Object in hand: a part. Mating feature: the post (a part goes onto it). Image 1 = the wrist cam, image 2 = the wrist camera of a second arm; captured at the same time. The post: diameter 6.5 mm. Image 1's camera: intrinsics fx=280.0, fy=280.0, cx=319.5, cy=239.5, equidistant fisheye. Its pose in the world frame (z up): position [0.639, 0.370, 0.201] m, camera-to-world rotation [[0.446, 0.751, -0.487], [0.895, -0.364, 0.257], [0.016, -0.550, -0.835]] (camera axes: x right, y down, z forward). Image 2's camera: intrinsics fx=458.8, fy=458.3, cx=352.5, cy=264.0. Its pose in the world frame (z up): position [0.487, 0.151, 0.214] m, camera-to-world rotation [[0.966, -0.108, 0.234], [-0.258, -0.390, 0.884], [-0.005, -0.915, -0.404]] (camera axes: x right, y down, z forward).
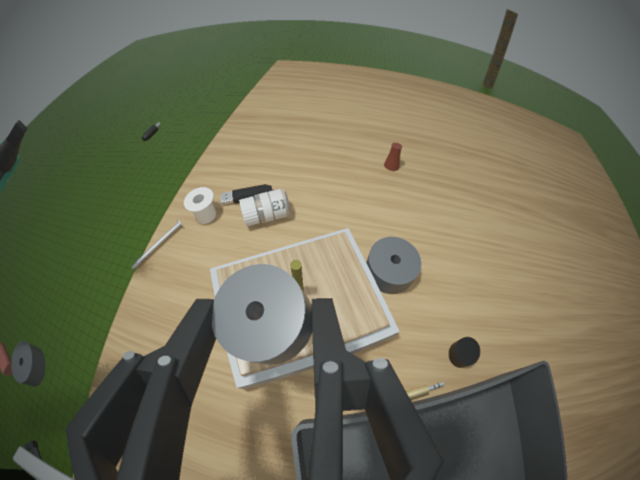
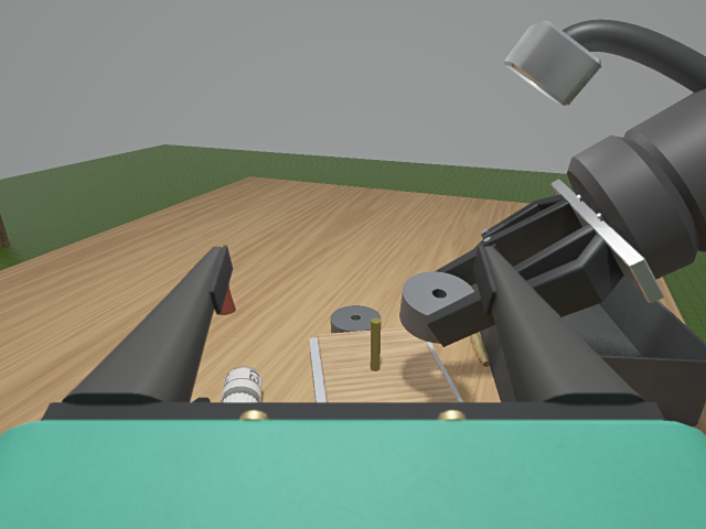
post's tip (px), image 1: [295, 264]
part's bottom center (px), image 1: [270, 320]
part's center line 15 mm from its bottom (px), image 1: [258, 313]
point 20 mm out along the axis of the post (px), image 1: [293, 245]
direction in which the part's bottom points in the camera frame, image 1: [0.18, 0.47, 0.86]
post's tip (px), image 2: [375, 320]
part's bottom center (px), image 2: [434, 318]
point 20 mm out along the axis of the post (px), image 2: [376, 293]
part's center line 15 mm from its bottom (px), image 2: [438, 299]
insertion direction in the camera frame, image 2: [0.00, 0.91, 0.40]
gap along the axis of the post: 11.6 mm
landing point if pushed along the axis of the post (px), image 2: [433, 335]
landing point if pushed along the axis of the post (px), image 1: [273, 327]
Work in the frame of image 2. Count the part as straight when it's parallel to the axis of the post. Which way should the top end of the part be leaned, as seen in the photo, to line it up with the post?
Left
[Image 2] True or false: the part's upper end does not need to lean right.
true
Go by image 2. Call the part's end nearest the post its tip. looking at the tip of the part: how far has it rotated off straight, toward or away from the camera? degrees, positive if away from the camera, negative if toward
+12°
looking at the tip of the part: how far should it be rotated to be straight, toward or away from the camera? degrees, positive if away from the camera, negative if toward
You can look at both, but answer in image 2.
-12°
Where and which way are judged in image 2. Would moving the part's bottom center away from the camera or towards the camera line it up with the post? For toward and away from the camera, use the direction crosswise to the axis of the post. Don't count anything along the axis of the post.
away
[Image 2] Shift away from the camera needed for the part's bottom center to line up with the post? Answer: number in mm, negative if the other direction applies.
12.6
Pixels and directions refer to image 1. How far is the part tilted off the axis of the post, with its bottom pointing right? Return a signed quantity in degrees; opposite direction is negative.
12
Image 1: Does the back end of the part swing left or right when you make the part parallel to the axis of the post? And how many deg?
right, 12°
